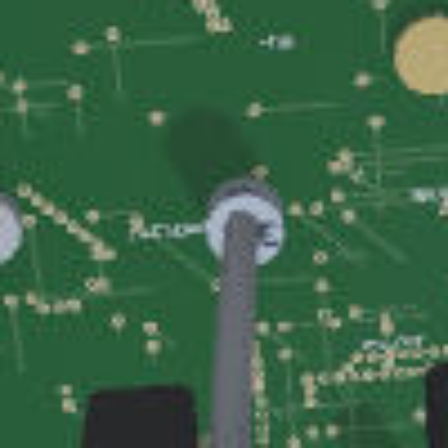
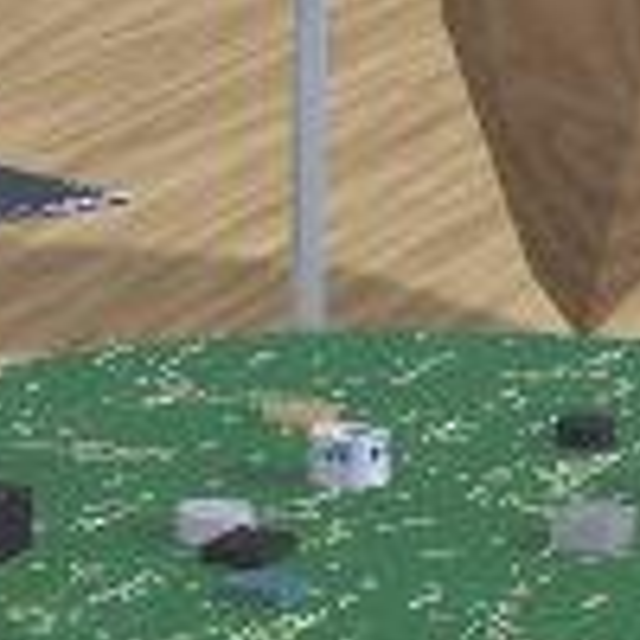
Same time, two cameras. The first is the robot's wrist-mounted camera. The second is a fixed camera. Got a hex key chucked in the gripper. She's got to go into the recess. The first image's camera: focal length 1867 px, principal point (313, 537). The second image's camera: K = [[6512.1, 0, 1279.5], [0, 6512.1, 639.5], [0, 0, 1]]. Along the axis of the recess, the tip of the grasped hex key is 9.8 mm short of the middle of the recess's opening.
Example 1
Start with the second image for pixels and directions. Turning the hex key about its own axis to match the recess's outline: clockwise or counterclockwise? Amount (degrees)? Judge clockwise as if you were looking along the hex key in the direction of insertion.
Unclear from this view: somewhere between 12° clockwise and 23° counterclockwise. I'd look again from closer, or from another side.
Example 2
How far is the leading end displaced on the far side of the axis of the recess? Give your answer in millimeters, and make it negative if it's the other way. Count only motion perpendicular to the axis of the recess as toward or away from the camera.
2.1
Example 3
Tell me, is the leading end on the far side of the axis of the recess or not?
yes
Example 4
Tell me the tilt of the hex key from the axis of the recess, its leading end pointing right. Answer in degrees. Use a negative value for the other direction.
1
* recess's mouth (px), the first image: (245, 231)
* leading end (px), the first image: (241, 223)
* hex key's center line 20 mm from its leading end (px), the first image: (236, 315)
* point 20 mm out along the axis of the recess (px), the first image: (247, 318)
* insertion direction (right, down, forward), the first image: [-0.04, -0.53, 0.84]
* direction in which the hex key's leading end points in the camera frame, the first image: [-0.01, -0.54, 0.84]
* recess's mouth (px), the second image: (348, 431)
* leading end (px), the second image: (305, 329)
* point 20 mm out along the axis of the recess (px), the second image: (354, 236)
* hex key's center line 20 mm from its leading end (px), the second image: (308, 133)
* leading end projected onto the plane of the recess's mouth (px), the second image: (303, 425)
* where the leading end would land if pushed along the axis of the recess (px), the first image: (240, 184)
